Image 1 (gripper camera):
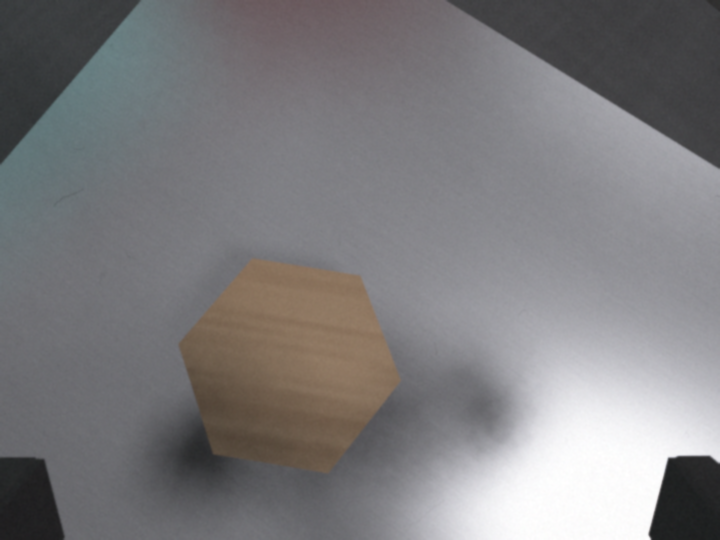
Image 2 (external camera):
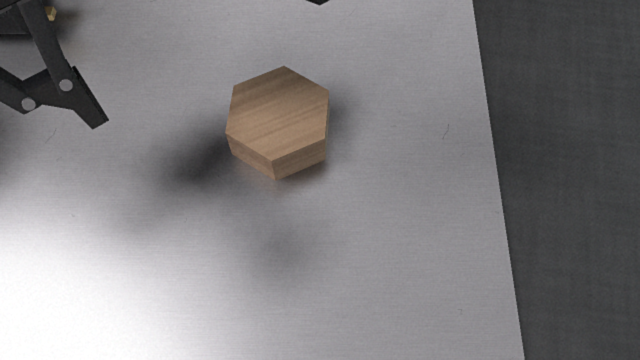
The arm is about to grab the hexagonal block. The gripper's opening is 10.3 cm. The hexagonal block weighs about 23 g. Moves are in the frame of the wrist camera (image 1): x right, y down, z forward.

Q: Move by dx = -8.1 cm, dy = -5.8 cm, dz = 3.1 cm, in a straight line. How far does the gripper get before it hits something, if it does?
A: All the way

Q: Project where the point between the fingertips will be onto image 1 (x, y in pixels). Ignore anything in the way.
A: (7, 186)

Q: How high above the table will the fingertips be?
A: 3.0 cm

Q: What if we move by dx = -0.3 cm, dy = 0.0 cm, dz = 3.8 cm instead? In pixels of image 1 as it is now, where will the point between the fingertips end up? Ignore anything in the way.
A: (345, 428)
